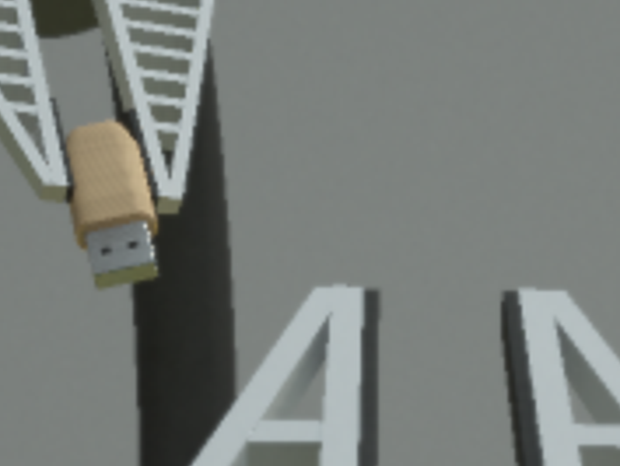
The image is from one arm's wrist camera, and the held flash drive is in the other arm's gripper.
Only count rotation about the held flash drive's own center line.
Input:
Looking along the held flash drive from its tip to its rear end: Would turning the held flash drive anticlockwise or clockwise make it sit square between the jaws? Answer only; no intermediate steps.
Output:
clockwise
